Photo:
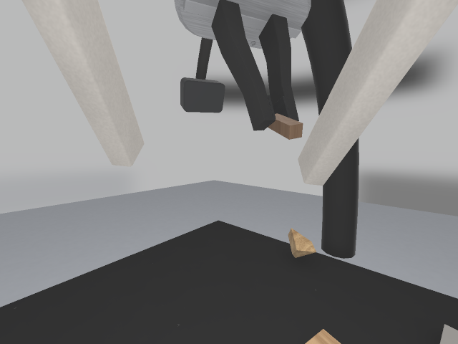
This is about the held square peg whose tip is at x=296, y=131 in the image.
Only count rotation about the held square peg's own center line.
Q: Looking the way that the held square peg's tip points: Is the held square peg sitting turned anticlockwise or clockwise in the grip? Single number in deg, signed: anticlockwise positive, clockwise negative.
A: -12

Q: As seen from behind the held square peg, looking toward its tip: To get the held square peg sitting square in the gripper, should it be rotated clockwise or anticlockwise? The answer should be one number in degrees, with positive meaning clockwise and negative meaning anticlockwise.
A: -12

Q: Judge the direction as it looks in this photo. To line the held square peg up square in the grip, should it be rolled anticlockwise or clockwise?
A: Clockwise
